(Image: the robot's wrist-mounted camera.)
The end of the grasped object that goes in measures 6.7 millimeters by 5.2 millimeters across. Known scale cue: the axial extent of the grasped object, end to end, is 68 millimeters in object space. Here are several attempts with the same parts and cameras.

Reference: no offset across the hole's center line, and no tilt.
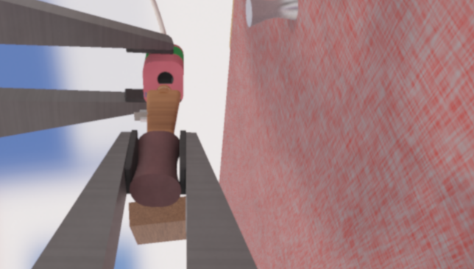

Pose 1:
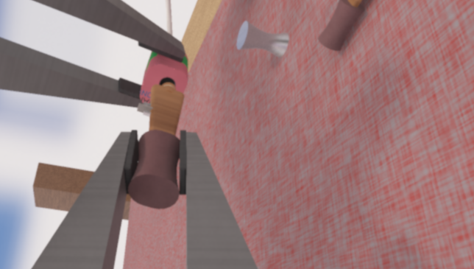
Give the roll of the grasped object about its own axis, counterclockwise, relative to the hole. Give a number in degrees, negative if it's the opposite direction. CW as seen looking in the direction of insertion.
1

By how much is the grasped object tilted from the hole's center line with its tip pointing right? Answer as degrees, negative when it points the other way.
1

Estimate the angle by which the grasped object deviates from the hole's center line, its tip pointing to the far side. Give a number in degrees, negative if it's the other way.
0

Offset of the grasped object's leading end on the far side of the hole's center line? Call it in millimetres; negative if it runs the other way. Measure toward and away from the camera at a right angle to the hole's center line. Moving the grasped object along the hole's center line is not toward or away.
-3

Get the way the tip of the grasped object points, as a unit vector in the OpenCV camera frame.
[0.06, -0.61, 0.79]

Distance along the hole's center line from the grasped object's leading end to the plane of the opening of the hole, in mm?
8 mm

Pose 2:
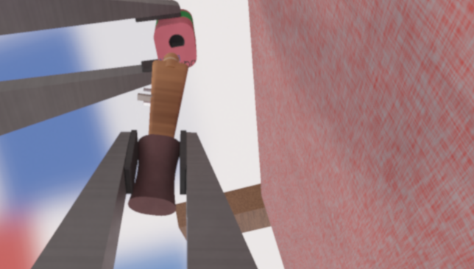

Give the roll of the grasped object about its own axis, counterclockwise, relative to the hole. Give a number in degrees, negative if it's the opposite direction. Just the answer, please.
-17

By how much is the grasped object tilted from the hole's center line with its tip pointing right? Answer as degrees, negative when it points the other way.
3

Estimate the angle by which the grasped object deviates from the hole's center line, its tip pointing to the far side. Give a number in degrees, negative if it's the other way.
-22

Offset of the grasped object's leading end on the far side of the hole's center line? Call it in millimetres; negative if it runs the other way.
-4

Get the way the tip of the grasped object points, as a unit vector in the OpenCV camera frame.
[0.09, -0.84, 0.53]

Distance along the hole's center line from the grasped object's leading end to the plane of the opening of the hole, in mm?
28 mm

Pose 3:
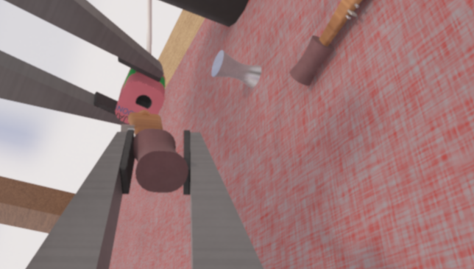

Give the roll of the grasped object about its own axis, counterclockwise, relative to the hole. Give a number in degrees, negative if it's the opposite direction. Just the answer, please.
18

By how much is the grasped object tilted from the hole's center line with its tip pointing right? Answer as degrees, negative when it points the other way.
-6

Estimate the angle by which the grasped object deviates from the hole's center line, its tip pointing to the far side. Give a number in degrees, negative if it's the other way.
15

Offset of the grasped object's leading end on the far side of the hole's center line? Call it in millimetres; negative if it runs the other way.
3

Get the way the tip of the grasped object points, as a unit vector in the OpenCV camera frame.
[-0.14, -0.35, 0.93]

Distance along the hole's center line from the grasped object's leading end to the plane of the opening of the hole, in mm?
7 mm

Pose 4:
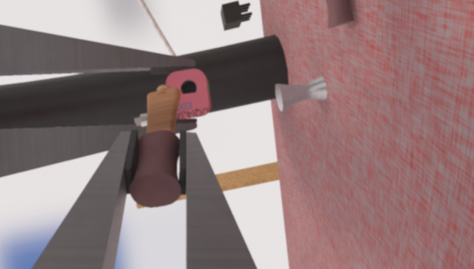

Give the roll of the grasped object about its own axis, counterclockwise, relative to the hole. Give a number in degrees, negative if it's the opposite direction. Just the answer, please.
4

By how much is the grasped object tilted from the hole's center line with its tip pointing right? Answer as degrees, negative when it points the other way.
-6

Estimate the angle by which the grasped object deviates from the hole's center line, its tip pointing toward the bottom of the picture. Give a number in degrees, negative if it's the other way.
-29

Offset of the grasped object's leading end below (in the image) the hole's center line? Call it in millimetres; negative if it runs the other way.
1

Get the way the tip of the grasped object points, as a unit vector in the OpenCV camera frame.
[0.03, -0.59, 0.81]

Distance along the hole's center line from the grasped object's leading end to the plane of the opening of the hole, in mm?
Can't tell exactly from nearly end-on: roughly 0 to 17 mm. A look from the side would settle it.

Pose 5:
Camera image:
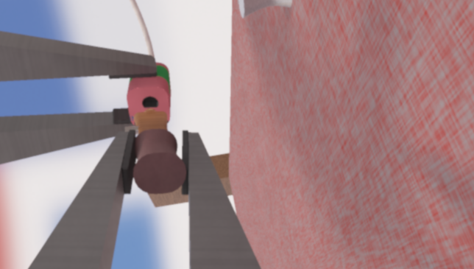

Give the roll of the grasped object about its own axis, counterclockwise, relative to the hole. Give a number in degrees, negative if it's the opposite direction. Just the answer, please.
-4

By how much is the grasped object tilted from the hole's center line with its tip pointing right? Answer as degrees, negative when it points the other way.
-4

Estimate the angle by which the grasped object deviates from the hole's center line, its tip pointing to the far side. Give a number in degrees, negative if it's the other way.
21

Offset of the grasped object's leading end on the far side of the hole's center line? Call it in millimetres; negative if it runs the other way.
2

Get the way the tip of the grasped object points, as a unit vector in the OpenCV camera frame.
[-0.09, -0.36, 0.93]

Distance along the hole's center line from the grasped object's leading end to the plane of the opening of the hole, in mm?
5 mm

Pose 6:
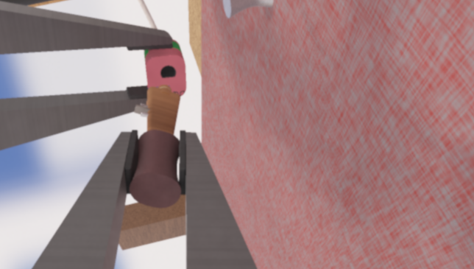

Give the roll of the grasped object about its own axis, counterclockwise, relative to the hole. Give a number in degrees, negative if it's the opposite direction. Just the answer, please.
-22

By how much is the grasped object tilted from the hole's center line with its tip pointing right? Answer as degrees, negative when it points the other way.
7

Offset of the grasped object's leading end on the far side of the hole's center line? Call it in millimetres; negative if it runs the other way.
-1

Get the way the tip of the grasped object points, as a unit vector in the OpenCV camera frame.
[0.03, -0.59, 0.81]

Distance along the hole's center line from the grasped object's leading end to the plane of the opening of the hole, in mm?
18 mm

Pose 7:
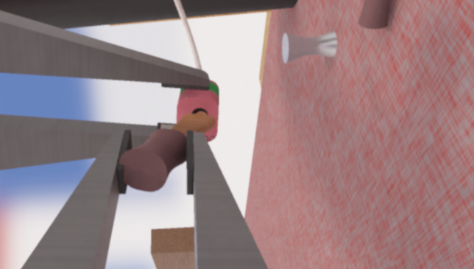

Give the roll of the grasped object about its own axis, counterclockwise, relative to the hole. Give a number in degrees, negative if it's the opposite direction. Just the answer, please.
0

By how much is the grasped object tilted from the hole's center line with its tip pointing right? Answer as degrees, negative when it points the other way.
14

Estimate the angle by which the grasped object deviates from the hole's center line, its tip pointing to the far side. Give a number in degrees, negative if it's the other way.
11

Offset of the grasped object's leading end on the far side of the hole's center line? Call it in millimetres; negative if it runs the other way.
0

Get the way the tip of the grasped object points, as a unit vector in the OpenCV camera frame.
[0.33, -0.33, 0.89]

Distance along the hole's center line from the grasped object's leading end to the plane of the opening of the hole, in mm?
2 mm
